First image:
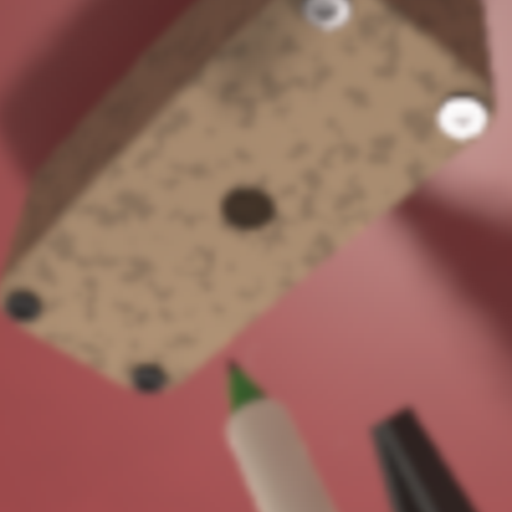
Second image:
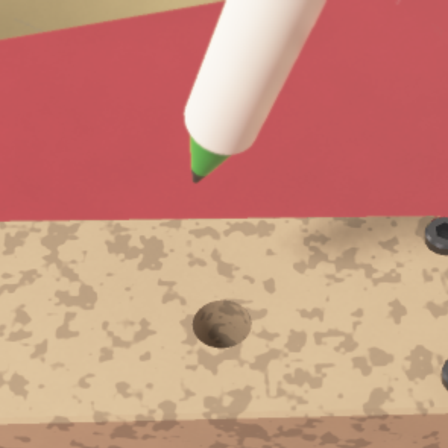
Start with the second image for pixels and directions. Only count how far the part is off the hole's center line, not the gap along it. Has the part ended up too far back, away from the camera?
No

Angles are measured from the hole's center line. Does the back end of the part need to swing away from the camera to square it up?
Yes

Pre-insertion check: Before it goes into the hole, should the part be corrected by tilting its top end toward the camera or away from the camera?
Its top end should be tilted 15° away from the camera.

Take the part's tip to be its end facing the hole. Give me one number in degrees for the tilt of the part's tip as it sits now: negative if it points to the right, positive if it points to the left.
+15°

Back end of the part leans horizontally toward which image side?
Right

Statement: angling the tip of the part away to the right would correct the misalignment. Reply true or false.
true

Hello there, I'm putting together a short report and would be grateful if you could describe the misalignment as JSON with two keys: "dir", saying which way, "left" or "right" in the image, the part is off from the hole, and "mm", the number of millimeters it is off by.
{"dir": "left", "mm": 1.8}

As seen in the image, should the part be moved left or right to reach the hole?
Right

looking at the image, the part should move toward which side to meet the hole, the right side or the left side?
the right side
